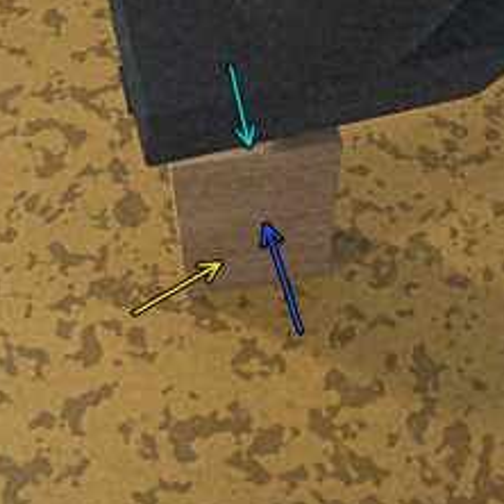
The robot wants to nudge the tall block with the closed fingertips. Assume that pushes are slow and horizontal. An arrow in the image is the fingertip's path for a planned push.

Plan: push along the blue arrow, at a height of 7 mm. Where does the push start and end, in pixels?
From (300, 332) to (266, 225)

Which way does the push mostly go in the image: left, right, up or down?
up

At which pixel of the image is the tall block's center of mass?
(250, 195)

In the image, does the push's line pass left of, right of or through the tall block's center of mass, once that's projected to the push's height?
Right of it

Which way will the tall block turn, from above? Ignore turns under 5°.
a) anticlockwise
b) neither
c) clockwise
a
